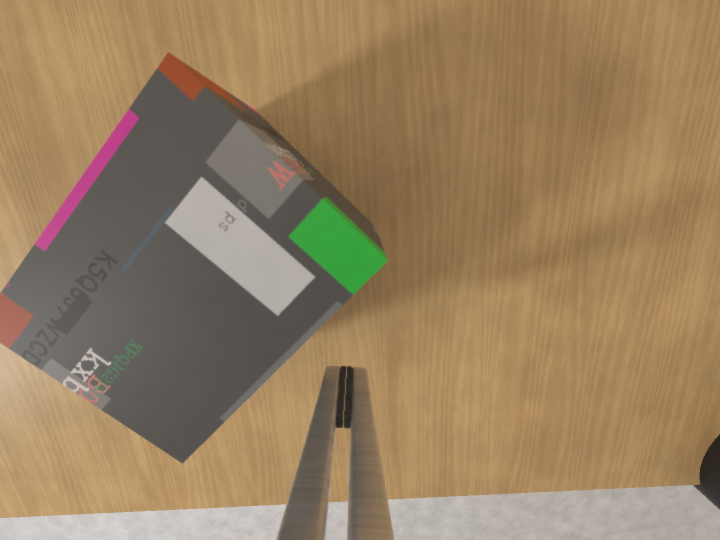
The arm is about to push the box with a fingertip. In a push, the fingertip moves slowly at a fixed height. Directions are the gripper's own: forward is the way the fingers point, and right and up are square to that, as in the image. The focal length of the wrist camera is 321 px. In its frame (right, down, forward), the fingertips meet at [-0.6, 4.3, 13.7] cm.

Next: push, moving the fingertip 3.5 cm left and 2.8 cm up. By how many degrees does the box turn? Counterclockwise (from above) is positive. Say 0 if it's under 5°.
0

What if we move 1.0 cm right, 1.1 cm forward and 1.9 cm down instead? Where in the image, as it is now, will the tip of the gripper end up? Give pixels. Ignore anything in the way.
[366, 393]

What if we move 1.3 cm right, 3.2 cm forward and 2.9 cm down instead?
[369, 384]

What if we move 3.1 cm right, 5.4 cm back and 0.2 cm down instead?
[452, 499]

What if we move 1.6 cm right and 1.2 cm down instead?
[380, 397]

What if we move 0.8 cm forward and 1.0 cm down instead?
[345, 378]

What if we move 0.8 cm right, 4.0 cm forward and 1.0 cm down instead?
[361, 346]

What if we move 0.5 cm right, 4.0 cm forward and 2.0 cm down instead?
[355, 361]
